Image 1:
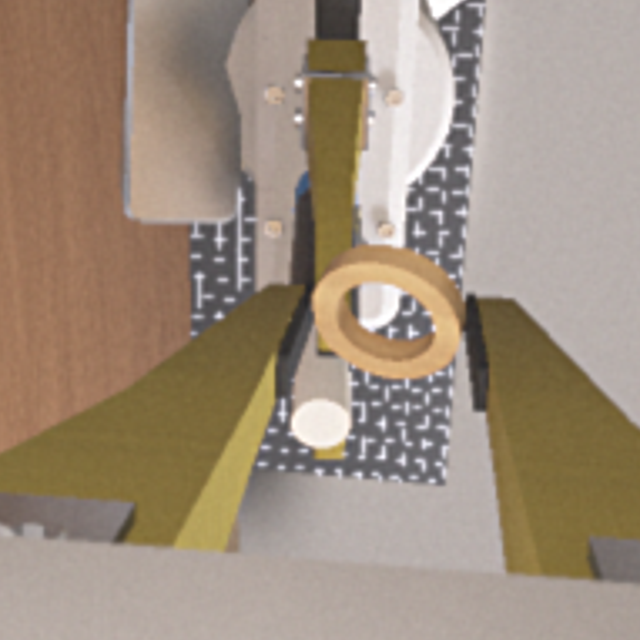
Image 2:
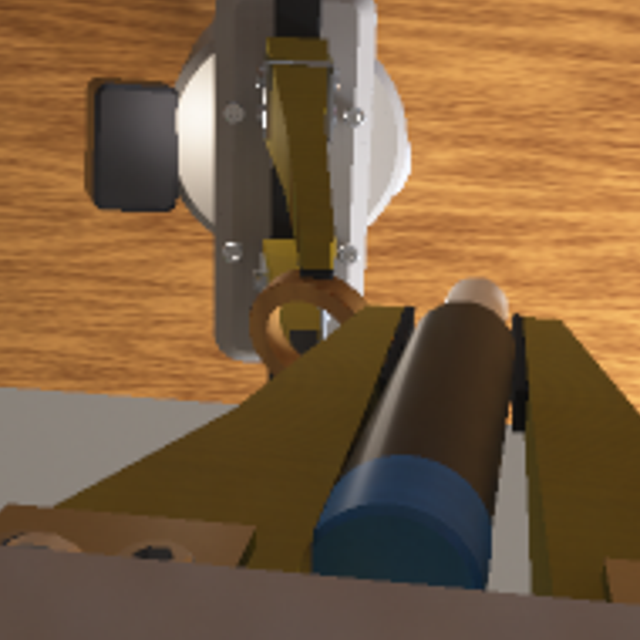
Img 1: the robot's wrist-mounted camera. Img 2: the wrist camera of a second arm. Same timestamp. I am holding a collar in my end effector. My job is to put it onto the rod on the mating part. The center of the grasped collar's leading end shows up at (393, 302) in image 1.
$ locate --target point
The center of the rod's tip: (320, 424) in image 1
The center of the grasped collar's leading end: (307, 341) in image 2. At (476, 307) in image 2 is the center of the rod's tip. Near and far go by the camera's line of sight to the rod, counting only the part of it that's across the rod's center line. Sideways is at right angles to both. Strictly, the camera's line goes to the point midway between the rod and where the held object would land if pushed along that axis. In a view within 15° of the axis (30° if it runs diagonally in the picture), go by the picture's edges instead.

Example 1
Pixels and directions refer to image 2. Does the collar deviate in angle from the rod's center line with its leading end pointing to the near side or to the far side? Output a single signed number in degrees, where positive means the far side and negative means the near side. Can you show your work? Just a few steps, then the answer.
Leading end at (307, 341)
10 mm back along its center line: (334, 309)
If it were straight, that would be at (321, 325)
The difference has a component of 21.1 px to the near side
At about 5.88 px/mm, that's 21.1 / 5.88 = 3.6 mm
Its tail end leans asin(3.6 / 10) = 21° that way, so its leading end points to the far side
Answer: +21
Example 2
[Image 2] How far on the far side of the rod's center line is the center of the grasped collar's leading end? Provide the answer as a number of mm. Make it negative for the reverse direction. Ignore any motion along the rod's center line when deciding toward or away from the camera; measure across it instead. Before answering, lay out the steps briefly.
Image 2: leading end at (307, 341), rod at (476, 307)
Image 1: leading end at (393, 302), rod at (320, 424)
Let g be the gap along the axis, d the offset away from image 2's camera, and s the offset to the right in image 2
s ≈ -19.0 mm
In image 2 it looks -12.6 mm out along the axis: 0.25 g - 0.94 d - 0.23 s = -12.6
In image 1 it looks -16.8 mm out along the axis: 0.6 g - 0.35 d + 0.72 s = -16.8
Solving: g = 6.3 mm, d = 19.7 mm
Answer: +19.7
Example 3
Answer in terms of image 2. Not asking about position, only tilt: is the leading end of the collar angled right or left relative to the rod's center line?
left
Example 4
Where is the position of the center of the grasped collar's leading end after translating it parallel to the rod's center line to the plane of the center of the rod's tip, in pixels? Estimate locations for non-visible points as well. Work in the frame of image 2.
(298, 353)
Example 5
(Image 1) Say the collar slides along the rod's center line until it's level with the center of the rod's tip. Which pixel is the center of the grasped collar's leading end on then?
(391, 279)
